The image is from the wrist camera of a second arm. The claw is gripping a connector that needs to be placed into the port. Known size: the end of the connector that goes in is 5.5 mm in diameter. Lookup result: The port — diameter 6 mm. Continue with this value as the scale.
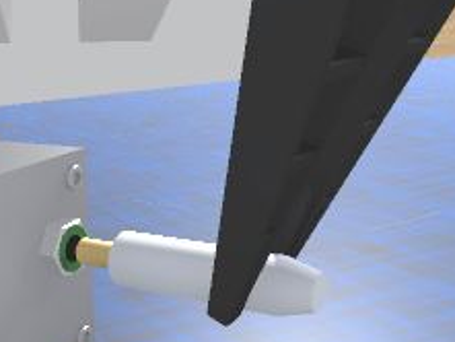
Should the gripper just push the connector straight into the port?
Yes. It's lined up and straight, so guide it straight in.
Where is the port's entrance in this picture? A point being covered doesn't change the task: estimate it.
(73, 248)
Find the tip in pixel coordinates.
(80, 250)
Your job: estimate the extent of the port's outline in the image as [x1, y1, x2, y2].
[65, 234, 82, 262]
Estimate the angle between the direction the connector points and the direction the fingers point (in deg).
68
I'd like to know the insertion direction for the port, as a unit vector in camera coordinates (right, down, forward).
[-0.80, -0.13, 0.59]
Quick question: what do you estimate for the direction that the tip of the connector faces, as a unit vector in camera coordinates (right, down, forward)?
[-0.80, -0.13, 0.59]
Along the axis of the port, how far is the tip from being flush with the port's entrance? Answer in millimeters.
1.8 mm
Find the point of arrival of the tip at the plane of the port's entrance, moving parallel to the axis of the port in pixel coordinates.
(73, 249)
